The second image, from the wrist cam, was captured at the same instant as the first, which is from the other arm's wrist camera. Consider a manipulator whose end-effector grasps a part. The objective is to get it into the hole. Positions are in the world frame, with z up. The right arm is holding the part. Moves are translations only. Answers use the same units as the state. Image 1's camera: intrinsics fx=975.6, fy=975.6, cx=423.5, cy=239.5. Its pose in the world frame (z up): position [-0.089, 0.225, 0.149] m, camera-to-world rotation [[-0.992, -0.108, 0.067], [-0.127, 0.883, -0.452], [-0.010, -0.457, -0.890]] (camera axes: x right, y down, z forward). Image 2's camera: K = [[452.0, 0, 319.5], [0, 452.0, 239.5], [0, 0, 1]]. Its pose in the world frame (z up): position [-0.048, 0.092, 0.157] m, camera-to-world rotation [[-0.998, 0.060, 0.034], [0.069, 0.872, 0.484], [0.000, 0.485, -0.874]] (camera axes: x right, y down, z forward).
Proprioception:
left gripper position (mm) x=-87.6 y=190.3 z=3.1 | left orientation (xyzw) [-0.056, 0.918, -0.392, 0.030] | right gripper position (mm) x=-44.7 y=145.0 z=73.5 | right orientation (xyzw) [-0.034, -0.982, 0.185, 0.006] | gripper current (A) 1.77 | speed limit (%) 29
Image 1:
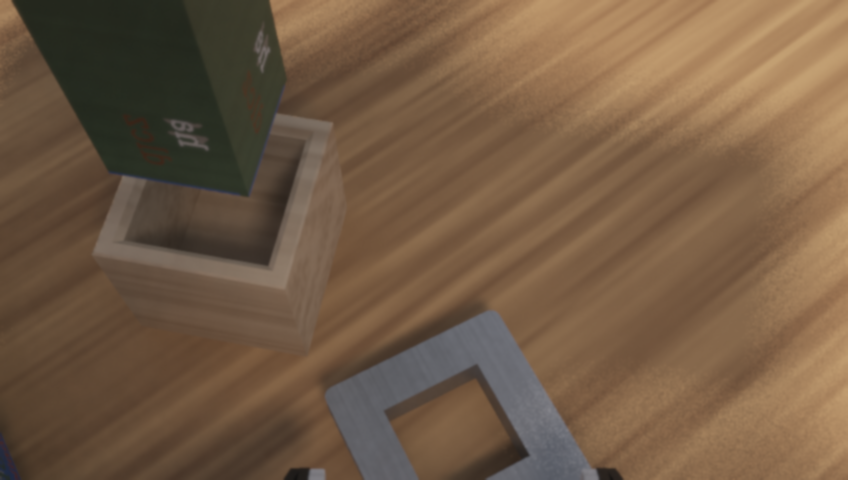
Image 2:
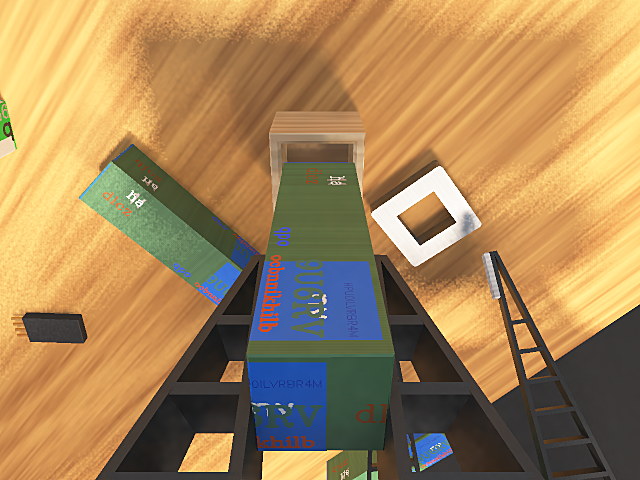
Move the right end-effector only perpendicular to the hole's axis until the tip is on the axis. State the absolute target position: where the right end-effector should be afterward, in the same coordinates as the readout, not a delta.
x=-44.0 y=145.9 z=73.5

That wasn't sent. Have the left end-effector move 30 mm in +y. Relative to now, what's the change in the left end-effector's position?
x=0.0 y=30.0 z=0.0
